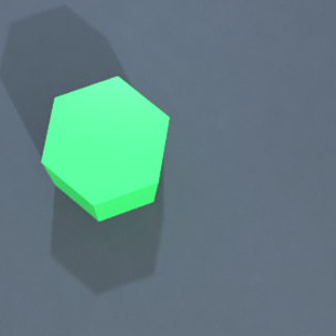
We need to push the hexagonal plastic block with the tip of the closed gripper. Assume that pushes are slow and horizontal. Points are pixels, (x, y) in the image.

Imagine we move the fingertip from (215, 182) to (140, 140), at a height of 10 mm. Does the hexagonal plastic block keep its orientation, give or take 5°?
No
